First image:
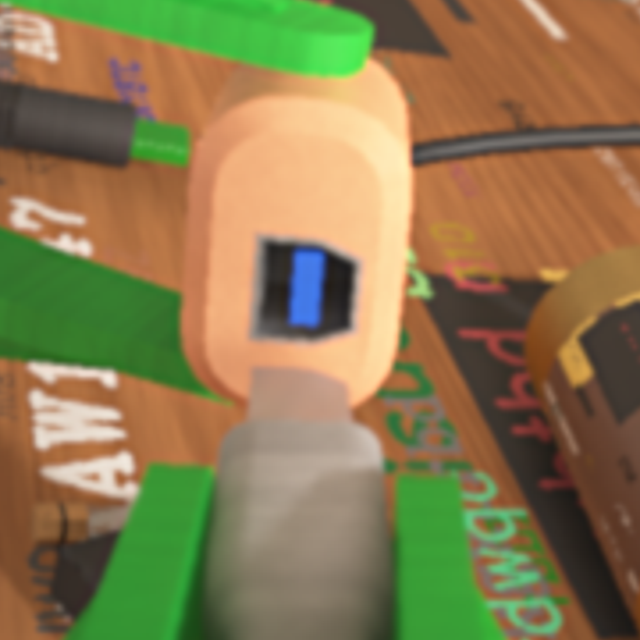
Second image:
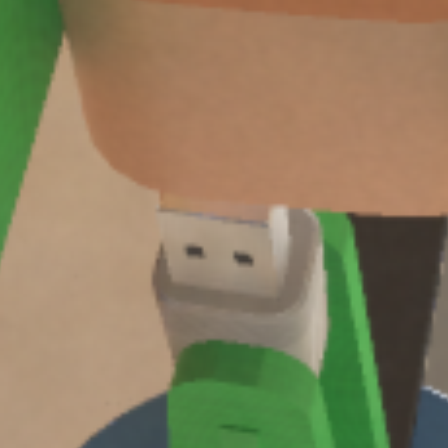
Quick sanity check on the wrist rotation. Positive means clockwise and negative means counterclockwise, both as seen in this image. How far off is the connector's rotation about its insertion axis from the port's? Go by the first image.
-3°

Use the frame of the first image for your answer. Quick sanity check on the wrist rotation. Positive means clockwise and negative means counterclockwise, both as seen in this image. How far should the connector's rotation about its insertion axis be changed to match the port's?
3°

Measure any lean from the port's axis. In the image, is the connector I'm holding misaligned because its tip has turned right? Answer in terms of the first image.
No

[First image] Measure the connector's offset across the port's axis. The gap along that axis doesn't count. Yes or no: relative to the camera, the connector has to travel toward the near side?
Yes

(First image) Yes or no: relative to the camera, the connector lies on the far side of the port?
Yes

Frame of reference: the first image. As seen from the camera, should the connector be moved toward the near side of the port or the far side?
near
